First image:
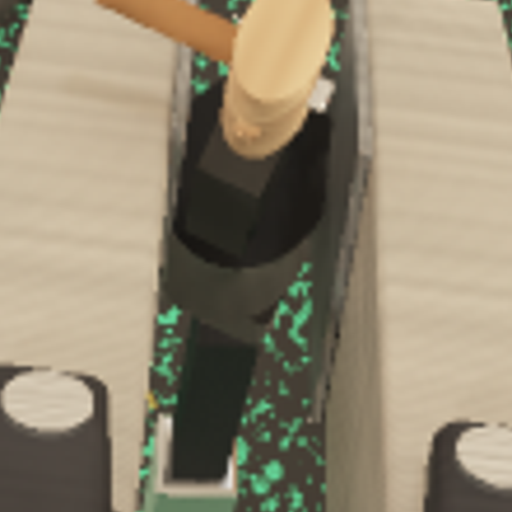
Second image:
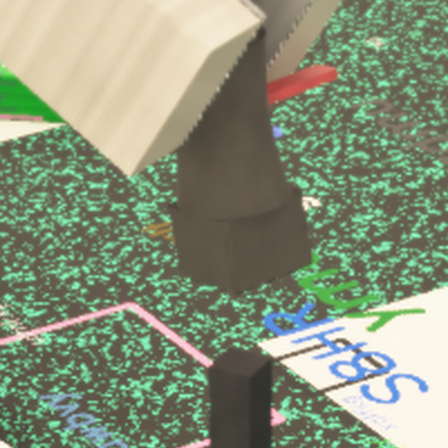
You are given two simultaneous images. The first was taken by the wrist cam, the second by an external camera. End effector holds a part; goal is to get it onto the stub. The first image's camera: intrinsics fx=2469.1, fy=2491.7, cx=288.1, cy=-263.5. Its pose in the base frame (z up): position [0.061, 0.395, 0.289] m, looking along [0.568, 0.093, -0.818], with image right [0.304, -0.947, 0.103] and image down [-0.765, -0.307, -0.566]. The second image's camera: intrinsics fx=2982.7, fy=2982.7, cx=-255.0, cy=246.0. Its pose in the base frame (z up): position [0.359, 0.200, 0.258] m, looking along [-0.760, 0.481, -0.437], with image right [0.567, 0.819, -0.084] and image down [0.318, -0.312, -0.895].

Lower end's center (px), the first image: x=226, y=255
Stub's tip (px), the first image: x=228, y=314
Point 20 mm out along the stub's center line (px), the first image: x=250, y=214
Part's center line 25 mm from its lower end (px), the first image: x=247, y=176
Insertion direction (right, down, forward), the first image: [-0.10, 0.57, 0.82]
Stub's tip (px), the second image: x=240, y=362
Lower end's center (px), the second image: x=246, y=270
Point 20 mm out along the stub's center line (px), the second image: x=238, y=202
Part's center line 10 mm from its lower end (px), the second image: x=232, y=186
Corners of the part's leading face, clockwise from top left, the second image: x=178, y=276, x=256, y=244, x=316, y=263, x=236, y=296
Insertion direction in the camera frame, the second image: [0.08, 0.90, 0.44]
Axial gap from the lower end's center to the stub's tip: 11.3 mm
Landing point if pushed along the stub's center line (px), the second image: x=247, y=358
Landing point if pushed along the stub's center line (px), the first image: x=215, y=310

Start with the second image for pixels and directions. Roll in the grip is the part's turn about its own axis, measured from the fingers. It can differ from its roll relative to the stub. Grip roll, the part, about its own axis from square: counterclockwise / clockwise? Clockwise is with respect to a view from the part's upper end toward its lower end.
Clockwise

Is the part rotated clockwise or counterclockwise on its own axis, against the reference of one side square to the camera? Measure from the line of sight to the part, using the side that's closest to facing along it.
Counterclockwise

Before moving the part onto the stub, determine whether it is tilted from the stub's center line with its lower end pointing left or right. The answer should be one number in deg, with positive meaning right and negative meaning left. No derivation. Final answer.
+8

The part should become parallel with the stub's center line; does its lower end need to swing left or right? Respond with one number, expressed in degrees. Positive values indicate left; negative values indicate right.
+8

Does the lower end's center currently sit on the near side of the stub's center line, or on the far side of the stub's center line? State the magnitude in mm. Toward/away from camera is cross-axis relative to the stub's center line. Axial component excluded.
0.8 mm to the far side

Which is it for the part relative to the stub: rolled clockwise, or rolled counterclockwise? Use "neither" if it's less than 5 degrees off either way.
Clockwise

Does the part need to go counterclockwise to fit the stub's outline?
Yes

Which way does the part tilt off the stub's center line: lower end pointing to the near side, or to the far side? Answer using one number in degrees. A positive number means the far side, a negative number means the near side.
-6

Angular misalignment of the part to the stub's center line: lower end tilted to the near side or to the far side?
Near side
